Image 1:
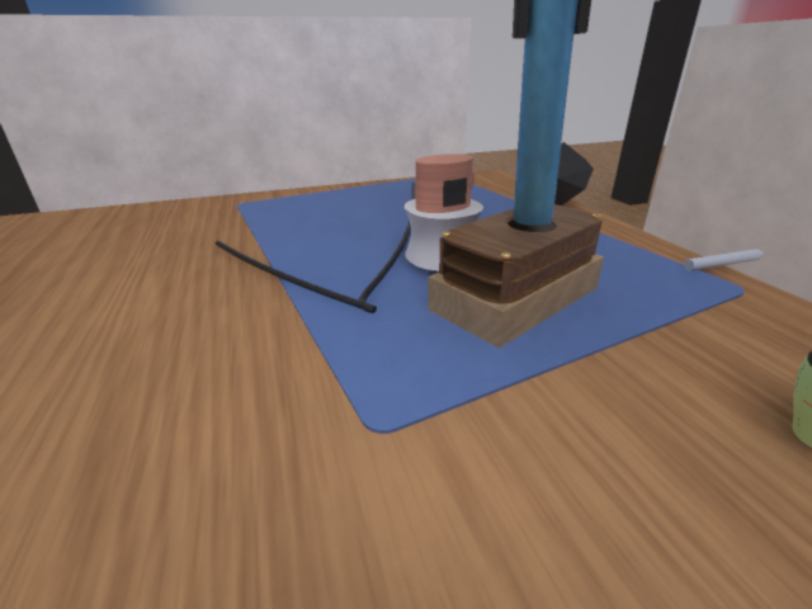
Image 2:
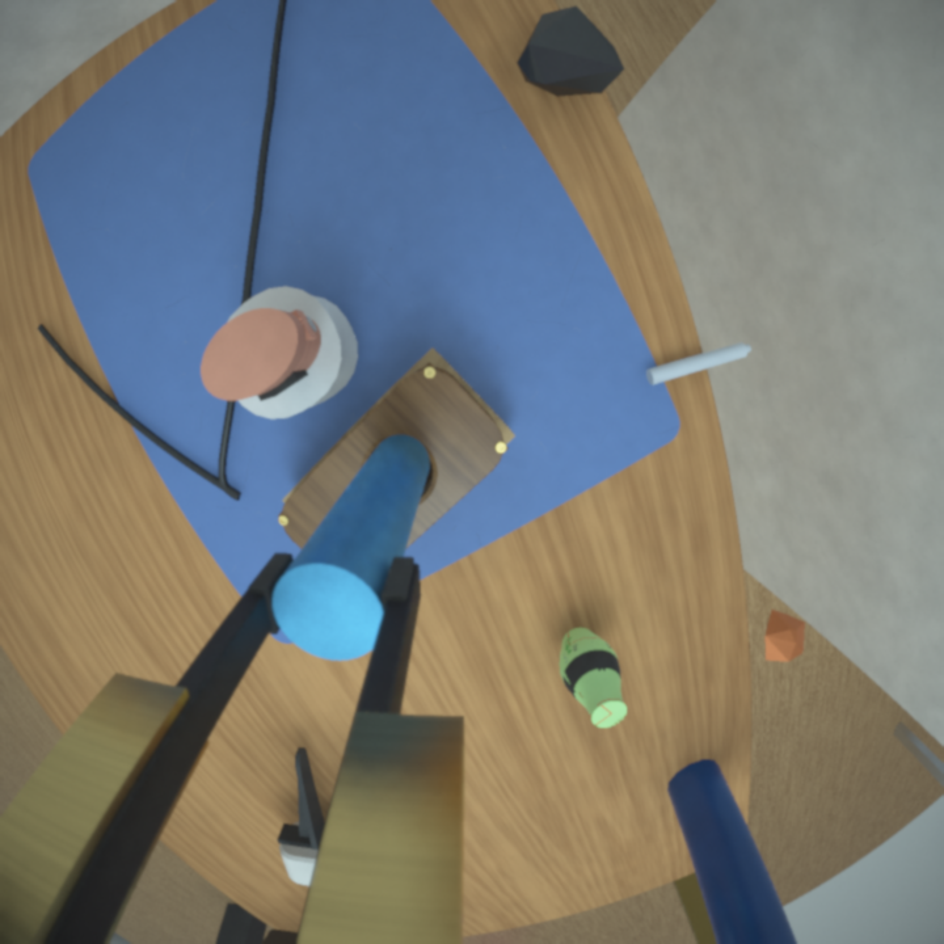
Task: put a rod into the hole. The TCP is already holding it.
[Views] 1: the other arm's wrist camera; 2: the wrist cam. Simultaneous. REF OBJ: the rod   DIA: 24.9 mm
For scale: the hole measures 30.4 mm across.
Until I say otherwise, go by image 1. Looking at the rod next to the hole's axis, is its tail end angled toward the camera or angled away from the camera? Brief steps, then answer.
If it were straight, the rod would be seen about 72° from end-on
It's seen about 69° from end-on
Its tail end leans 72 - 69 = 3° toward the camera, so its leading end points away from the camera
=> Toward
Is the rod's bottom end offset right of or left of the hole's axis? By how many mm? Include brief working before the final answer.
Leading end at (532, 218), hole at (531, 223)
Gap along the axis ≈ 1.6 mm
Pushed straight in, it lands at (532, 220)
Its miss has a component of 0.1 px right
Scale that way ≈ 1.6 px/mm
Offset = 0.1 / 1.6 = 0.1 mm
=> Right, 0.1 mm
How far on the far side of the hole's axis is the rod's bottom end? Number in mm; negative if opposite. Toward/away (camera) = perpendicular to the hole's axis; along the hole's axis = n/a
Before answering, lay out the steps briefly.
Image 1: leading end at (532, 218), hole at (531, 223)
Image 2: leading end at (401, 462), hole at (398, 473)
Let g be the gap along the axis, d the offset away from image 1's camera, and s the offset to the right in image 1
s ≈ 0.1 mm
In image 1 it looks 3.2 mm out along the axis: 0.95 g + 0.32 d = 3.2
In image 2 it looks -4.8 mm out along the axis: 0.27 g - 0.95 d - 0.13 s = -4.8
Solving: g = 1.5 mm, d = 5.5 mm
=> 5.5
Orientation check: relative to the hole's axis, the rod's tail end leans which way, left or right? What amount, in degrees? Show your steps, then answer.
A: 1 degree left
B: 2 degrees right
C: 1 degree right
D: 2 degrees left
Leading end at (532, 218)
50 mm back along its center line: (539, 137)
If it were straight, that would be at (543, 136)
The difference has a component of 3.4 px left
At about 1.75 px/mm, that's 3.4 / 1.75 = 1.9 mm
Its tail end leans asin(1.9 / 50) = 2° that way, so its leading end points right
=> D
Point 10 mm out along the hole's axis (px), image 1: (533, 207)
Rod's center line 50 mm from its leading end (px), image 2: (380, 503)
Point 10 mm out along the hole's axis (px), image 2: (396, 479)
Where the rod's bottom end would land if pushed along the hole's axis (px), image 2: (401, 461)
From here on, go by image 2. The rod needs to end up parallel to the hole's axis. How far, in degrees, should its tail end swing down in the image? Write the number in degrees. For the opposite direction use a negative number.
-2
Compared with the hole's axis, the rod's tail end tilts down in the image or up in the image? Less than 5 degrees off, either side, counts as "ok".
ok
